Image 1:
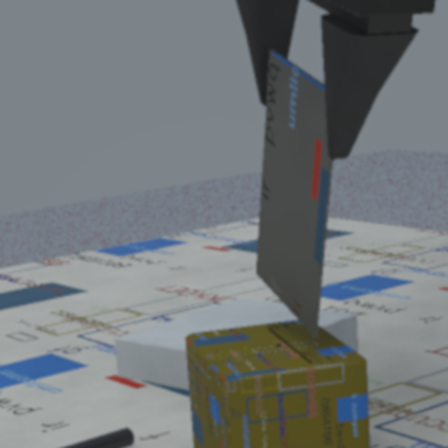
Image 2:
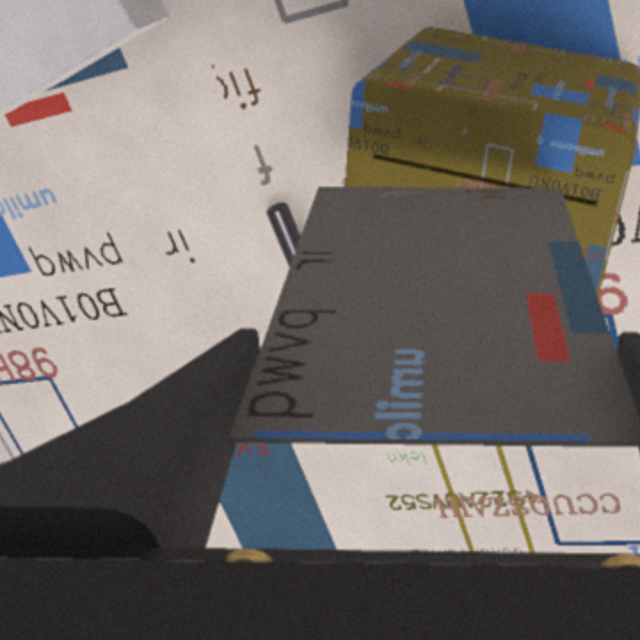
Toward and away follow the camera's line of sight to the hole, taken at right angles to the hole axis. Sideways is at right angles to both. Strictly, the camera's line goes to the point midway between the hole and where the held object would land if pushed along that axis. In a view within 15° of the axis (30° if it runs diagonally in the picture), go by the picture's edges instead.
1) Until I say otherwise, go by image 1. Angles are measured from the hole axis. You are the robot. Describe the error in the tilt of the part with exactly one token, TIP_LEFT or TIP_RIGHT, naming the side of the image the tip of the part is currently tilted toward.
TIP_LEFT

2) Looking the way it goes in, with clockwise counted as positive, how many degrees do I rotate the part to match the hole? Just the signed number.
+7

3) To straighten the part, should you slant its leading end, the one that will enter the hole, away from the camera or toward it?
toward

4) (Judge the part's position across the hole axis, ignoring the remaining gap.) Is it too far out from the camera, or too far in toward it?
Too far out from the camera, 7.4 mm.

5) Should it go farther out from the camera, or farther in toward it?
Farther in toward the camera, 7.4 mm.
